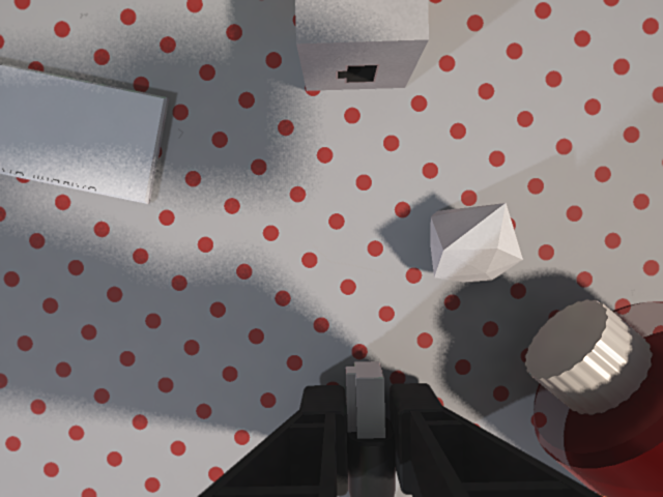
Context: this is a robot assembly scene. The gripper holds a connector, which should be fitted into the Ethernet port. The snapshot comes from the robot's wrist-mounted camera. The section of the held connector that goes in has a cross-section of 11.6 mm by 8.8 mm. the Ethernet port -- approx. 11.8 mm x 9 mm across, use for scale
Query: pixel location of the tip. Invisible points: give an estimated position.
(368, 369)
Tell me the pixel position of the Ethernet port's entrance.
(361, 74)
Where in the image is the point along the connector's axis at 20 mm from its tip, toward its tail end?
(370, 446)
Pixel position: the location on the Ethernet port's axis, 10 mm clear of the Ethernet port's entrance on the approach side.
(362, 116)
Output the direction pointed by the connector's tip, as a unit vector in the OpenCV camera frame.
[-0.03, -1.00, -0.08]
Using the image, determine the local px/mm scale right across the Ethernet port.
4.2
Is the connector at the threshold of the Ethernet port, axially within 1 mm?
no
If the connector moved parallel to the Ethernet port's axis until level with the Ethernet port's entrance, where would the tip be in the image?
(361, 74)
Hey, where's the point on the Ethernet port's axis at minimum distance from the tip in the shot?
(368, 369)
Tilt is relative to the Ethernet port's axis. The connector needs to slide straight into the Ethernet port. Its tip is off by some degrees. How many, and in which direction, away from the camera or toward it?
2 degrees, toward the camera.
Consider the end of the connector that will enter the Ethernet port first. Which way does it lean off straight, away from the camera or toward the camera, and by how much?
Toward the camera, 2°
